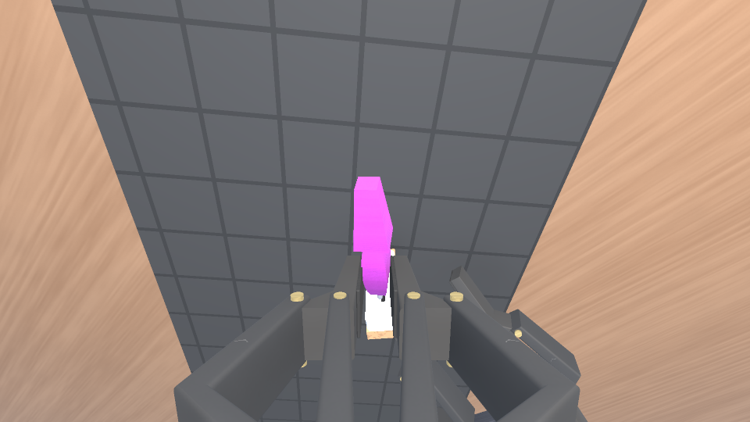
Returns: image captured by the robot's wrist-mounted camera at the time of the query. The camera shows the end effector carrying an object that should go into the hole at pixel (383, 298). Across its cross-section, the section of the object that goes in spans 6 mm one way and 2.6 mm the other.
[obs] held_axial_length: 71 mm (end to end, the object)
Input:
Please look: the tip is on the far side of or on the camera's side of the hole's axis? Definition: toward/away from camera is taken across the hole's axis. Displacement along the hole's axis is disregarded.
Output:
camera's side
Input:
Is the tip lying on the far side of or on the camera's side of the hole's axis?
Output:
camera's side
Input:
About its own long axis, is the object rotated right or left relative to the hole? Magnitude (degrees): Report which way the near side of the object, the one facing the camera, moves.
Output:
Can't tell exactly from this view: probably between 24° left and 7° right. I'd look again from closer, or from another side.
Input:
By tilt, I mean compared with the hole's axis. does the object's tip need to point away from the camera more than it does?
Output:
no
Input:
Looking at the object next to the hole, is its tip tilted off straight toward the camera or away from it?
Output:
Its tip is tilted off away from the camera.
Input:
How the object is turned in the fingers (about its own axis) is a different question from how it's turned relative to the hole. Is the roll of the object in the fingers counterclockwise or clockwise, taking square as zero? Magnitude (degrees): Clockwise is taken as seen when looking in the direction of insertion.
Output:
Hard to tell from this view: somewhere between 25° clockwise and 6° counterclockwise. I'd look again from closer, or from another side.
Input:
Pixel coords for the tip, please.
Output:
x=380, y=294
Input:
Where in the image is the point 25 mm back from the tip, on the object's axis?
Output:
x=376, y=262
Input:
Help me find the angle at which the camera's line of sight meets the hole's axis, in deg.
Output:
42
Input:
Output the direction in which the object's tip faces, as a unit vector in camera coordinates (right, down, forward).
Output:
[0.08, 0.76, 0.65]
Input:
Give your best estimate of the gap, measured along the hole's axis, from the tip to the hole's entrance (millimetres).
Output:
22.3
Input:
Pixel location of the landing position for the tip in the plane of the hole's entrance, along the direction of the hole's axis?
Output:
x=384, y=322
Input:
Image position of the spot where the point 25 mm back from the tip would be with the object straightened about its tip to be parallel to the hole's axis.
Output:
x=375, y=258
